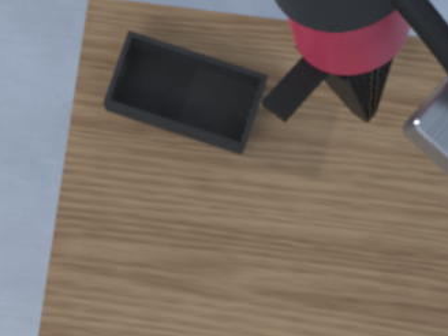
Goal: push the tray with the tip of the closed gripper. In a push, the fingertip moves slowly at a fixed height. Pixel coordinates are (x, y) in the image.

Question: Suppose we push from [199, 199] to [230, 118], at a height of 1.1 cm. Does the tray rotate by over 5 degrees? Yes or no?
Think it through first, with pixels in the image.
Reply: In the image, it goes mostly up.
The center of mass is at [185, 94].
The push's line passes right of the center of mass.
Pushing up, right of the center of mass, turns it counterclockwise.
Answer: Yes
